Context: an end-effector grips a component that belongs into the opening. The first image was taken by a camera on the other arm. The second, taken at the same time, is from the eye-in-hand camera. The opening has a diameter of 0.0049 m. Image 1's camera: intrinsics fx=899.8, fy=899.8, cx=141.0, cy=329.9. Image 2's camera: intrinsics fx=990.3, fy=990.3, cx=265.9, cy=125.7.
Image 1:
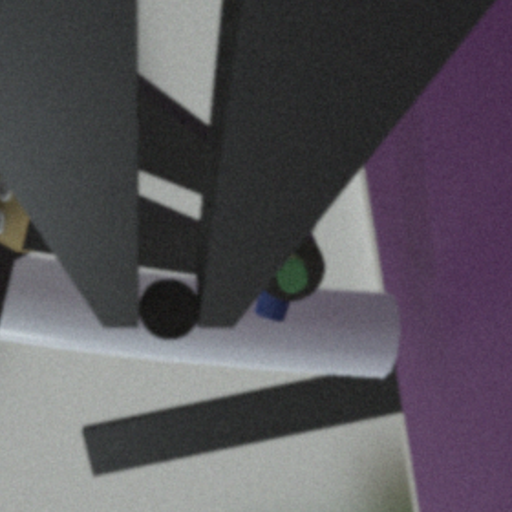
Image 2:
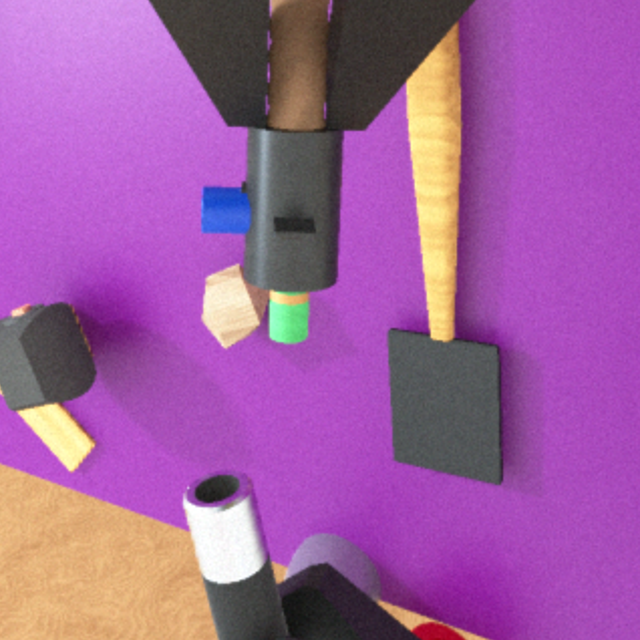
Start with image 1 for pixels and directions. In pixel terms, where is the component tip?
(293, 278)

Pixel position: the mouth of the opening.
(164, 304)

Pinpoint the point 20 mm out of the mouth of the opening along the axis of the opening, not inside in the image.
(161, 301)

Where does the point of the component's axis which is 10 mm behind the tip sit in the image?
(289, 265)

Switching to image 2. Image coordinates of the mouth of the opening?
(217, 488)

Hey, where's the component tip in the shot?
(288, 335)

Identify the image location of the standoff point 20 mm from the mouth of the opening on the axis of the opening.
(173, 311)

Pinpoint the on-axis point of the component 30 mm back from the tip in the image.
(297, 87)

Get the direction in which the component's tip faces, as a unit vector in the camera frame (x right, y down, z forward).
[-0.03, 0.98, 0.18]

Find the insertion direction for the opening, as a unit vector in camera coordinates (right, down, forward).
[0.21, 0.96, 0.21]

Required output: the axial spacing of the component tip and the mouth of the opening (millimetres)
6.9 mm

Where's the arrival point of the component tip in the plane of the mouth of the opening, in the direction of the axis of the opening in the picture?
(299, 388)

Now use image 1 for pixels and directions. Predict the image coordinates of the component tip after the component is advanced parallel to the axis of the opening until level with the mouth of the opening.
(301, 277)

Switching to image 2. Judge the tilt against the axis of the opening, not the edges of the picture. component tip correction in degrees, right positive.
13.7

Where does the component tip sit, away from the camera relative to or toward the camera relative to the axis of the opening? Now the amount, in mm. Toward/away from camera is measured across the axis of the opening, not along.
Away, 16.9 mm

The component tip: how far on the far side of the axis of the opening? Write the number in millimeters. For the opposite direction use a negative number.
16.9

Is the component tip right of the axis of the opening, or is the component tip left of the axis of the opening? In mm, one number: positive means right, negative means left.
11.5

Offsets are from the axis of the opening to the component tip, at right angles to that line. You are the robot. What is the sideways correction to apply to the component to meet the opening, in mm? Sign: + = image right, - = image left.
-11.5 mm
